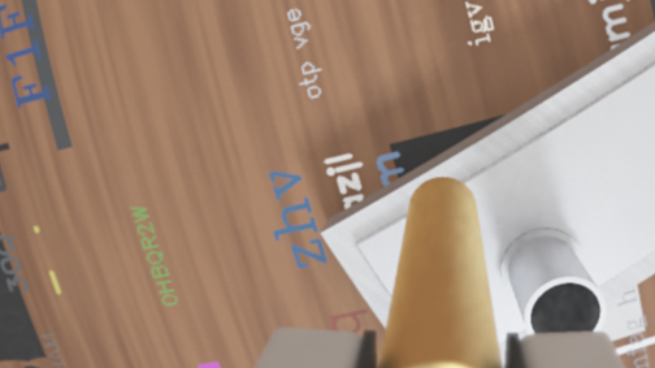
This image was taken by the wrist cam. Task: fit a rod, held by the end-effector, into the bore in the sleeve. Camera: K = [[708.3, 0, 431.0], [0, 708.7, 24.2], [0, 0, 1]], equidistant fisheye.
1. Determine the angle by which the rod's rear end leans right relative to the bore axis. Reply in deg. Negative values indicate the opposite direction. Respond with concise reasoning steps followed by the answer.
Tip at (442, 208)
50 mm back along its center line: (441, 301)
If it were straight, that would be at (455, 301)
The difference has a component of 13.2 px left
At about 6.82 px/mm, that's 13.2 / 6.82 = 1.9 mm
Its rear end leans asin(1.9 / 50) = 2° that way, so its tip points right
So: -2

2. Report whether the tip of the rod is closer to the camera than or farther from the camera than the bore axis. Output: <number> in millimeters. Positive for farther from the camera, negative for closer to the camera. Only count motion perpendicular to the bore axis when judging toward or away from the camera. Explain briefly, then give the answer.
Tip at (442, 208), bore at (565, 315)
Gap along the axis ≈ 8.7 mm
Pushed straight in, it lands at (441, 197)
Its miss has a component of 153.0 px closer to the camera
Scale that way ≈ 3.94 px/mm
Offset = 153.0 / 3.94 = 38.8 mm
So: -38.8

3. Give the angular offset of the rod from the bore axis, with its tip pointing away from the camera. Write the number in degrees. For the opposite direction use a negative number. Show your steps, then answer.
If it were straight, the rod would be seen about 16° from end-on
It's seen about 16° from end-on
Its rear end leans 16 - 16 = 0°
So: 0
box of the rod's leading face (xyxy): [412, 179, 472, 236]
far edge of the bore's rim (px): (575, 344)
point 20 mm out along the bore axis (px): (584, 352)
